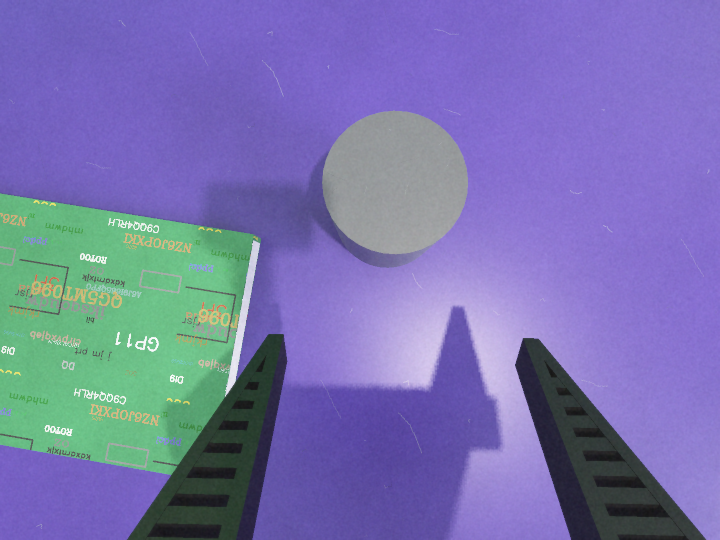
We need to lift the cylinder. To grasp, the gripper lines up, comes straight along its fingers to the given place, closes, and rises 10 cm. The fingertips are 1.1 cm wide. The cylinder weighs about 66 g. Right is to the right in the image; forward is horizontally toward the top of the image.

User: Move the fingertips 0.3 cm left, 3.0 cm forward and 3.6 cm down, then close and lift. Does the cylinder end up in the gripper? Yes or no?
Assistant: No
